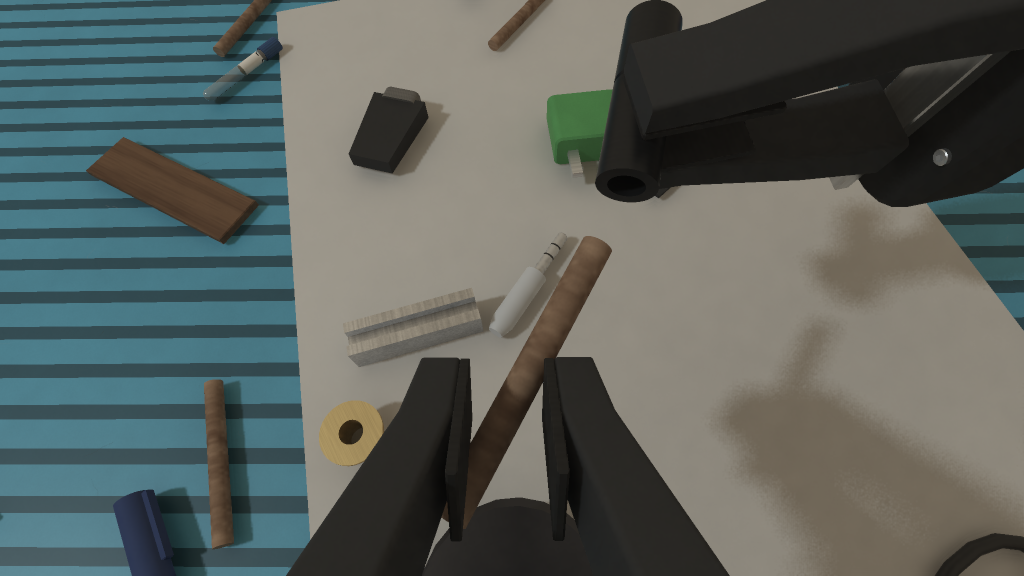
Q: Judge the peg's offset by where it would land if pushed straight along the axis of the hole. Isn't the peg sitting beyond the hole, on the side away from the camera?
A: Yes

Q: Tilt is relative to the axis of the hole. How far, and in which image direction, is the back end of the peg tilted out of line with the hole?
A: 17° to the left

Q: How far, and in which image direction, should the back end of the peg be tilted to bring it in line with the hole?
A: 17° to the right

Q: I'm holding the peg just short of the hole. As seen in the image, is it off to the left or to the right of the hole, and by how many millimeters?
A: To the left, 5 mm
